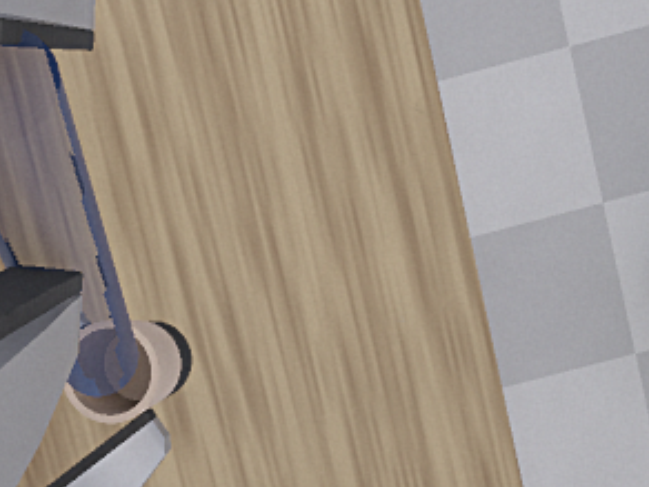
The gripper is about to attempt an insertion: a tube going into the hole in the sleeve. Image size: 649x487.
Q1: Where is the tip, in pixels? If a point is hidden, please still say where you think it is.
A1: (98, 357)
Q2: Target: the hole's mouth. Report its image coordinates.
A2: (109, 371)
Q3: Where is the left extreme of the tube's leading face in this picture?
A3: (63, 356)
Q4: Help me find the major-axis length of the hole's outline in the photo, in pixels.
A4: 87
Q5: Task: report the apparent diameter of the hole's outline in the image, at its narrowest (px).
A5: 82
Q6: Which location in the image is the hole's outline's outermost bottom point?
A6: (109, 415)
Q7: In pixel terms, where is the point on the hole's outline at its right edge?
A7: (151, 371)
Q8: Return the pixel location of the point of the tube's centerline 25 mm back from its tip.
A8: (79, 309)
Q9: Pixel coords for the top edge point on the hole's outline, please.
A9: (109, 328)
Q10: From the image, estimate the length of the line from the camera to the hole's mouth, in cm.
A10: 21.2 cm
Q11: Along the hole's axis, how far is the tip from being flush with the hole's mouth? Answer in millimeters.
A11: Unclear when looking along the axis: roughly 23 to 45 mm. A look from the side would help.
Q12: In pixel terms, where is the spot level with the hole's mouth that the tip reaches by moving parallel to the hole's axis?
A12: (124, 352)
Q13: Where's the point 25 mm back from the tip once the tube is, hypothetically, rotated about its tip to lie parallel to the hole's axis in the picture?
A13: (68, 363)
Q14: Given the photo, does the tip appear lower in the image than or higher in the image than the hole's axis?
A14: Higher
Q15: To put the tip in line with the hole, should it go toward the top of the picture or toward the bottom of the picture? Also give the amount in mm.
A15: 3.4 mm down
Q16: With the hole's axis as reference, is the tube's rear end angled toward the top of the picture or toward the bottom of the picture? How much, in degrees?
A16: 17° up
